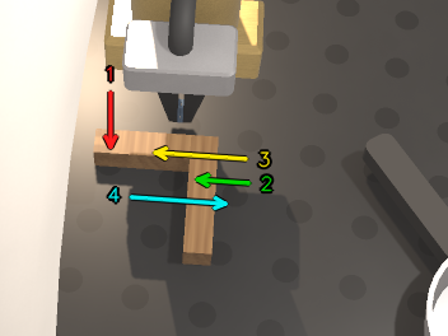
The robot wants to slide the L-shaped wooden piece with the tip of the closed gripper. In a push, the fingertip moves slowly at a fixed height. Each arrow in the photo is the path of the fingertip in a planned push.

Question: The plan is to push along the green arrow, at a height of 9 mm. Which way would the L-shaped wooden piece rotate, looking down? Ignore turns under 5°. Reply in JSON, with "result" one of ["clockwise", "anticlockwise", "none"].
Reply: {"result": "none"}

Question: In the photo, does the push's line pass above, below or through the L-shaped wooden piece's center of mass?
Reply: Through it

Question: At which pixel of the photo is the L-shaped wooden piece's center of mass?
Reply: (175, 178)

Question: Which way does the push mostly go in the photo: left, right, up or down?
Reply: left

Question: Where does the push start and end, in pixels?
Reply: From (248, 183) to (198, 179)
